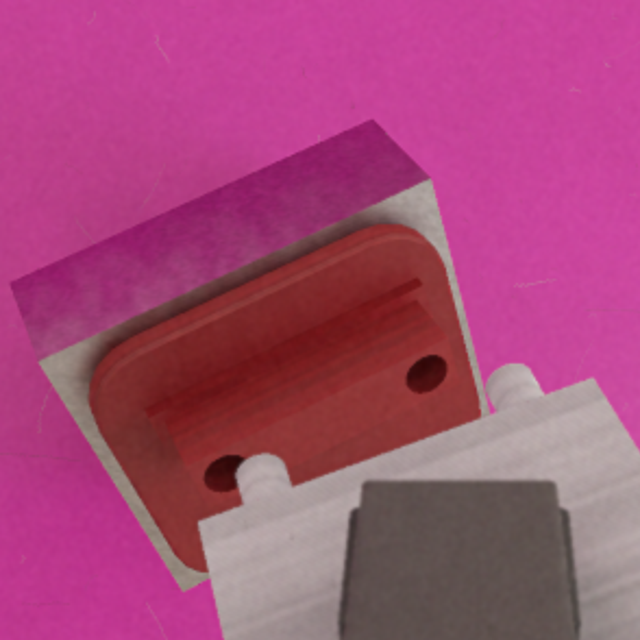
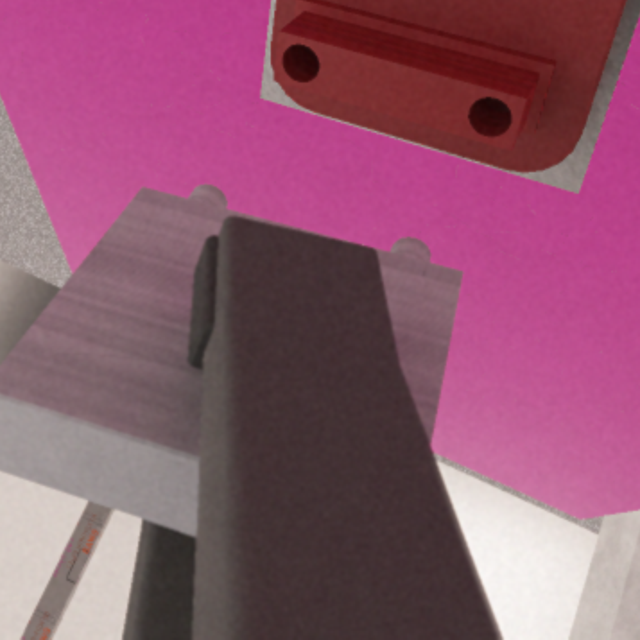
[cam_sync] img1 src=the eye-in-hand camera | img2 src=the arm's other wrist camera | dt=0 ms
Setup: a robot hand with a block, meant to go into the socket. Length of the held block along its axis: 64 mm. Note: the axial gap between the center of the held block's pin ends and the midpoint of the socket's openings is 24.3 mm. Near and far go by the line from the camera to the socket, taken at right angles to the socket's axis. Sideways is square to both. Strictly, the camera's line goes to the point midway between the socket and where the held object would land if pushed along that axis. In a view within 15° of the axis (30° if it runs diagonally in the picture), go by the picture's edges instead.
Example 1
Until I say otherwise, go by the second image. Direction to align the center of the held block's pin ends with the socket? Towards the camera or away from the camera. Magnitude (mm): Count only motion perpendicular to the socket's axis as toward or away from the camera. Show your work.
The second image: leading end at [308, 225], socket at [392, 89]
The first image: leading end at [384, 424], socket at [328, 423]
Let g be the gap along the axis, d the offset away from the second image's camera, and s the offset to the right in the second image
s ≈ 3.7 mm
In the second image it looks 27.0 mm out along the axis: 0.47 g + 0.88 d - 0.02 s = 27.0
In the first image it looks 4.3 mm out along the axis: 0.68 g - 0.61 d - 0.39 s = 4.3
Solving: g = 24.4 mm, d = 17.8 mm
Answer: Towards, 17.8 mm

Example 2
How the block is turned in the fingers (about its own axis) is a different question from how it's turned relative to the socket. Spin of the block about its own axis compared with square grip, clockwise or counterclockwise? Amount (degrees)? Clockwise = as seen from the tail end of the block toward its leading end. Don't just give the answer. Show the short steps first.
Across its leading end, its midline runs from [192, 194] to [430, 257]
Square in the fingers, that would run from [197, 174] to [422, 277]
So it's rolled about 12° counterclockwise
Answer: Counterclockwise, 12 deg

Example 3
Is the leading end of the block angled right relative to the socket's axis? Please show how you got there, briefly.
Leading end at [308, 225]
50 mm back along its center line: [219, 417]
If it were straight, that would be at [167, 404]
The difference has a component of 48.1 px right
At about 7.55 px/mm, that's 48.1 / 7.55 = 6.4 mm
Its tail end leans asin(6.4 / 50) = 7° that way, so its leading end points left
Answer: No

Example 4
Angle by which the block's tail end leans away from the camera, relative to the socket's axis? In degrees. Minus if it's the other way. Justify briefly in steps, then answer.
If it were straight, the block would be seen about 38° from end-on
It's seen about 34° from end-on
Its tail end leans 38 - 34 = 4° towards the camera, so its leading end points away from the camera
Answer: -4
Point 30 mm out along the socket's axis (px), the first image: [404, 542]
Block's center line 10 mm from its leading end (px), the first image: [405, 473]
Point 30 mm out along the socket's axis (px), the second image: [333, 159]
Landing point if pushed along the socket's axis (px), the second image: [355, 165]
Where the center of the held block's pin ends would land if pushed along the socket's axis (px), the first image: [321, 332]

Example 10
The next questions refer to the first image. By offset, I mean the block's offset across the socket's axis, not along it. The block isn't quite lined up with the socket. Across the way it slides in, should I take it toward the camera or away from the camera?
away

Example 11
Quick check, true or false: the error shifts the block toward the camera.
True
